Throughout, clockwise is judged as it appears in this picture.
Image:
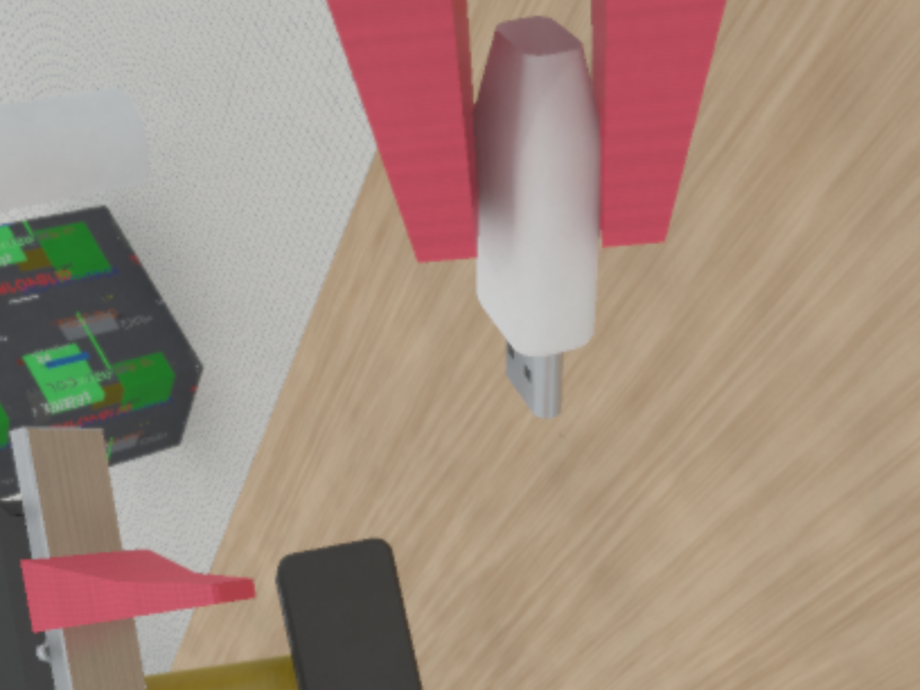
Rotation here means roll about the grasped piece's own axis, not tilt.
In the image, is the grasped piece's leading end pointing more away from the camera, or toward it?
Away
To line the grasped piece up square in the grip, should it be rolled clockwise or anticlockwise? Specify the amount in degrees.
Clockwise, 21 degrees
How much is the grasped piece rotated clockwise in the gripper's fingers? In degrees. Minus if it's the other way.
-21
